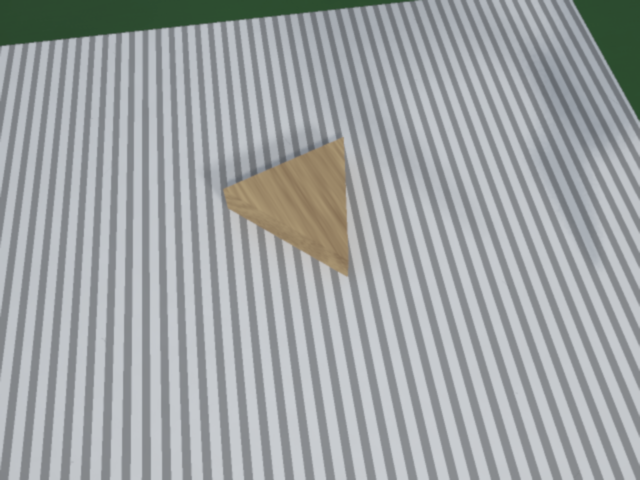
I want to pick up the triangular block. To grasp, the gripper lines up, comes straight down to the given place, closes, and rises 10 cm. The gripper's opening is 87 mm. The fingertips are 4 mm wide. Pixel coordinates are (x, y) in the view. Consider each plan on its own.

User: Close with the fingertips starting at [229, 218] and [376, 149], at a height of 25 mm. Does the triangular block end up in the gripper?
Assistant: No.

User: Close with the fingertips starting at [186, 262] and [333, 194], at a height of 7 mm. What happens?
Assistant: A finger hits the triangular block on the way in.

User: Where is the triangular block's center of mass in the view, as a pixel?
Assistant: [305, 202]
